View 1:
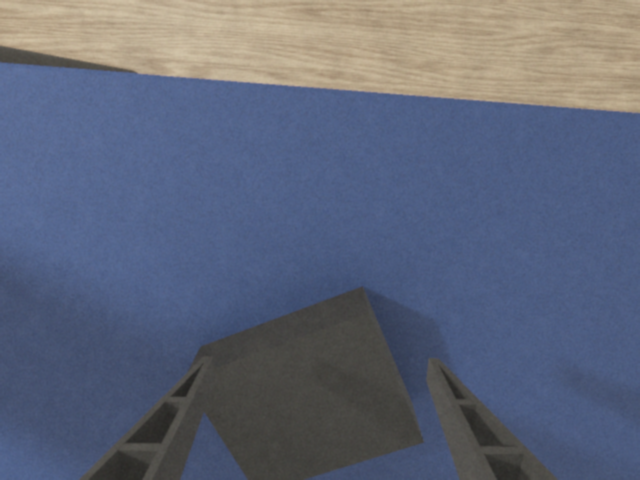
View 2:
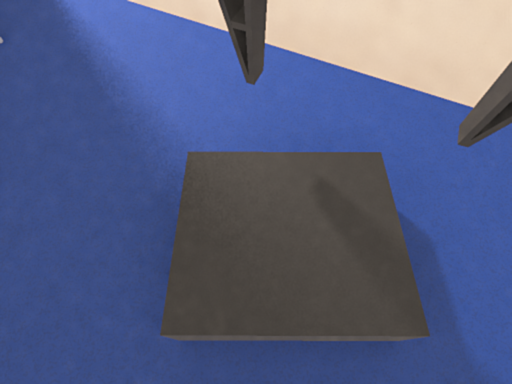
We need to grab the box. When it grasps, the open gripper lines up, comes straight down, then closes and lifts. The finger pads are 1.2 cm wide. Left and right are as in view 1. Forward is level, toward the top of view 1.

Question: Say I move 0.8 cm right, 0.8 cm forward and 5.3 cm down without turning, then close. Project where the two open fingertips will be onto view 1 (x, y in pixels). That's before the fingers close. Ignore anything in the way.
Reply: (252, 296) and (419, 297)

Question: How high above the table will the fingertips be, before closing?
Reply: 1.2 cm

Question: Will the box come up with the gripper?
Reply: No.

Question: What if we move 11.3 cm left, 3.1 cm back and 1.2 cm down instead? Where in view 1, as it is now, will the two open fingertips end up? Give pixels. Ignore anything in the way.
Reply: (0, 403) and (187, 404)

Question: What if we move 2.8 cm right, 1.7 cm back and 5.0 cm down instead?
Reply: (288, 337) and (452, 338)

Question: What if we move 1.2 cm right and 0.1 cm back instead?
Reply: (240, 369) and (453, 371)

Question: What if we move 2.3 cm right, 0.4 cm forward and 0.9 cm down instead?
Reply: (269, 349) and (474, 350)

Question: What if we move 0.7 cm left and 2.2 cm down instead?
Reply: (211, 339) and (401, 341)

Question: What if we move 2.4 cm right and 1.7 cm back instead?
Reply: (270, 399) and (477, 401)

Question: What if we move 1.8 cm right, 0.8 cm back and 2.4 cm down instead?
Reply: (263, 350) and (450, 352)

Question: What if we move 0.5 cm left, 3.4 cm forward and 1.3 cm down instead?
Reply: (203, 284) and (414, 285)
